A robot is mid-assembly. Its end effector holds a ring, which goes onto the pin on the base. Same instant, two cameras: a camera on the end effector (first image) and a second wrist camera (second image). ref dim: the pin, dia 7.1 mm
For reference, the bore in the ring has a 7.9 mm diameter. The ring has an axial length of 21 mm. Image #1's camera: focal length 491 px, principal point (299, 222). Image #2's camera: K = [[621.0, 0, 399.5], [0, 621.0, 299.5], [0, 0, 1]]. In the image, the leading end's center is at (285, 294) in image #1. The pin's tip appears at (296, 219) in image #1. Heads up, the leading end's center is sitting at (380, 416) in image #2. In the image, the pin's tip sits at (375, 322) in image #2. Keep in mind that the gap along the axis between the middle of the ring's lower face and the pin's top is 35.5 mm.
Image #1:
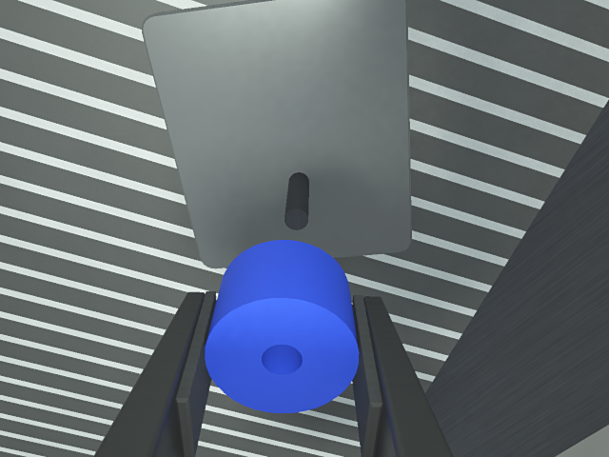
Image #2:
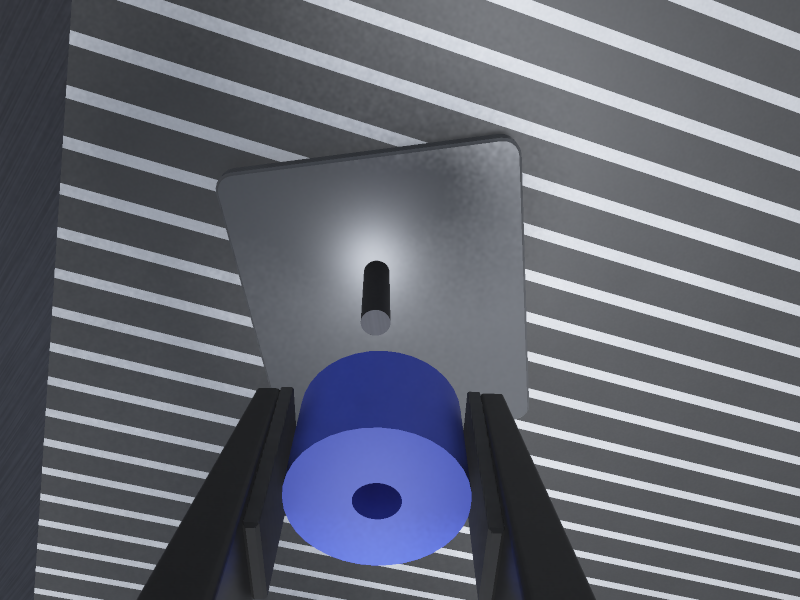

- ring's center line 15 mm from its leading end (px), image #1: (282, 339)
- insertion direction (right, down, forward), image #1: [0.03, -0.47, 0.88]
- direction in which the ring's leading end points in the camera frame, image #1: [0.00, -0.48, 0.88]
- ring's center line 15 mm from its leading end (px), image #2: (378, 475)
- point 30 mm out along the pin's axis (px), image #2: (373, 401)
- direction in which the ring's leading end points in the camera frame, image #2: [0.00, -0.48, 0.88]
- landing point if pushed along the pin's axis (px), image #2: (381, 320)
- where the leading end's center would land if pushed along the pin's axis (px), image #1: (291, 221)
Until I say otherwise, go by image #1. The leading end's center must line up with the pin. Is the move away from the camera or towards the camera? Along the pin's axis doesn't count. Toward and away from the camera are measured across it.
towards
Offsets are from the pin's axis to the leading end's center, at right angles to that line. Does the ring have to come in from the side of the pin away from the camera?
Yes
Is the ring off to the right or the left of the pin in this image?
The left
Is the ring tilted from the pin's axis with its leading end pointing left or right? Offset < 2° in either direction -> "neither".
neither
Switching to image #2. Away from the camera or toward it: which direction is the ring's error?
Toward the camera.
